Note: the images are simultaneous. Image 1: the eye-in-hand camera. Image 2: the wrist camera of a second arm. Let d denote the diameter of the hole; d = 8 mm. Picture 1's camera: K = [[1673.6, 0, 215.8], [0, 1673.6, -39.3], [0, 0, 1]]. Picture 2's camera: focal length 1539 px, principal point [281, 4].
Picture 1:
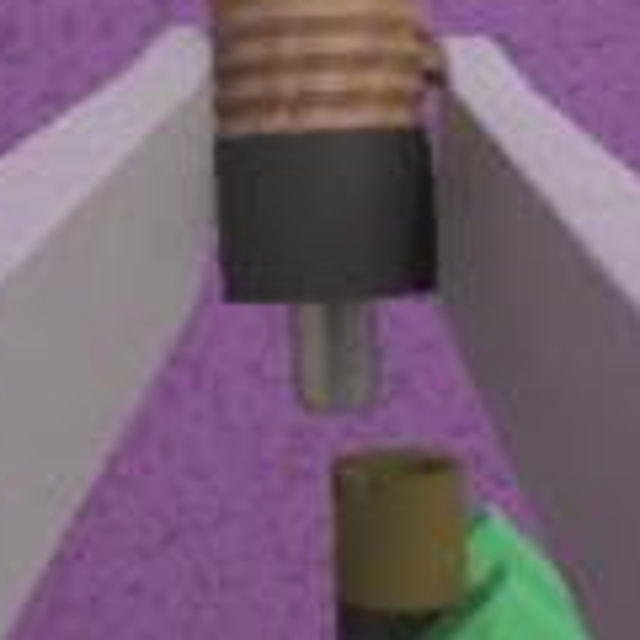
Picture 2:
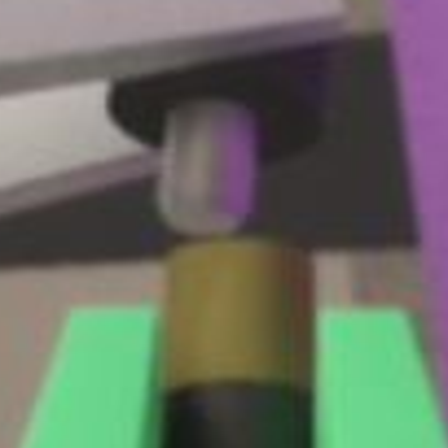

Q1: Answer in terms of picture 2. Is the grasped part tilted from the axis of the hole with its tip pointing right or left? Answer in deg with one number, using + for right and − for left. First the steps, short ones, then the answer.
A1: Tip at [201, 222]
10 mm back along its center line: [215, 110]
If it were straight, that would be at [205, 108]
The difference has a component of 10.8 px right
At about 12.11 px/mm, that's 10.8 / 12.11 = 0.9 mm
Its tail end leans asin(0.9 / 10) = 5° that way, so its tip points left
So: -5
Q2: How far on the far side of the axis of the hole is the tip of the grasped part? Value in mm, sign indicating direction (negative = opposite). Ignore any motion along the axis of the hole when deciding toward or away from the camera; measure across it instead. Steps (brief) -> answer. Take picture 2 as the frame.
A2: Picture 2: tip at [201, 222], hole at [241, 263]
Picture 1: tip at [338, 411], hole at [398, 463]
Let g be the gap along the axis, d the offset away from picture 2's camera, and s the offset to the right in picture 2
s ≈ -3.1 mm
In picture 2 it looks 3.2 mm out along the axis: 0.95 g - 0.32 d = 3.2
In picture 1 it looks -4.7 mm across the axis (right is positive): -1.0 d - 0.03 s = -4.7
Solving: g = 5.0 mm, d = 4.8 mm
So: 4.8
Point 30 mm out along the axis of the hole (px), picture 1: [385, 102]
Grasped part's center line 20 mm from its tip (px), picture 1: [322, 165]
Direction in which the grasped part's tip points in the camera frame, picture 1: [0.06, 0.99, -0.15]
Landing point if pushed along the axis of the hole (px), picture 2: [200, 282]
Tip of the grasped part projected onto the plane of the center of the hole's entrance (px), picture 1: [340, 473]
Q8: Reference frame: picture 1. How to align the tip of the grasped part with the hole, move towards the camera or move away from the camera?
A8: Away
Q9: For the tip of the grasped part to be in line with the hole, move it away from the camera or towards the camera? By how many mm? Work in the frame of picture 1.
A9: Away, 3.2 mm
